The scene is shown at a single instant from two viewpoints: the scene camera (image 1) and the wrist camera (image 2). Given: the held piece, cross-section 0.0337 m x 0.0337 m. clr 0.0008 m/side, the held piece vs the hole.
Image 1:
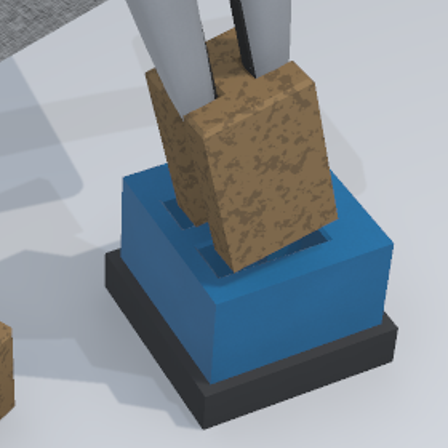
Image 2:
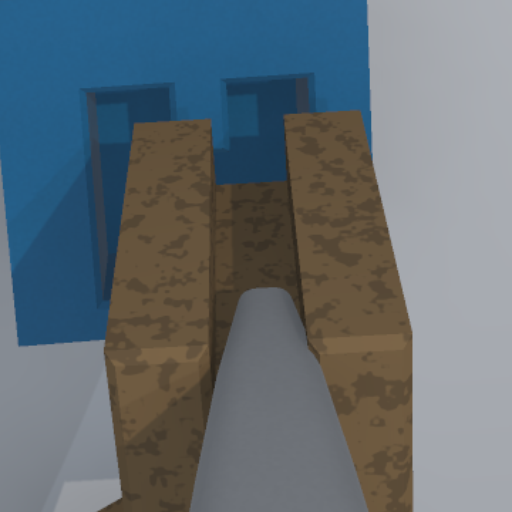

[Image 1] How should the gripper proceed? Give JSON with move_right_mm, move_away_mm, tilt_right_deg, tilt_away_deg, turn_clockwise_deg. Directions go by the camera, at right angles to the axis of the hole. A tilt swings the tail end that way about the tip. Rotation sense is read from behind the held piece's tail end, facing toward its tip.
{"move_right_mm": -3.5, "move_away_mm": 6.3, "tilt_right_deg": 12, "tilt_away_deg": 3, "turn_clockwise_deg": 1}

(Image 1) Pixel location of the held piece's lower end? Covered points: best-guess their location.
[257, 214]

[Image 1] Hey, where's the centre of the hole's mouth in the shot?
[244, 218]

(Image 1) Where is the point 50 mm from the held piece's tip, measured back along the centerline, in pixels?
[229, 86]

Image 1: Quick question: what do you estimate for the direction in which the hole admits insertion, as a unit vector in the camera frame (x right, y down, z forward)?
[0.04, 0.71, 0.71]

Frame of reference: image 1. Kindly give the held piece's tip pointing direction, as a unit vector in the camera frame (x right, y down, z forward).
[0.25, 0.66, 0.70]

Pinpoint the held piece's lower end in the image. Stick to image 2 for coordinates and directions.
[252, 208]

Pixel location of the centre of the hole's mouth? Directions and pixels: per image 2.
[204, 192]

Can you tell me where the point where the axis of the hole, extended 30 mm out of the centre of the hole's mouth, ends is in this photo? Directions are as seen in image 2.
[212, 267]

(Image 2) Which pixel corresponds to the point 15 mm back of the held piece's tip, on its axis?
[255, 265]

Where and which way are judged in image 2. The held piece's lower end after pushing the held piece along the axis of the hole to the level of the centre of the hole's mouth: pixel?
[249, 191]

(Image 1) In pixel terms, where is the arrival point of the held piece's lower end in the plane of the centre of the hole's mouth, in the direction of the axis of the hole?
[255, 234]

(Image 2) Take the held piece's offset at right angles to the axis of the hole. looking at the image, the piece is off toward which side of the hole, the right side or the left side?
the right side

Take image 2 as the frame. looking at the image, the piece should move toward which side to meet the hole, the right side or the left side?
the left side
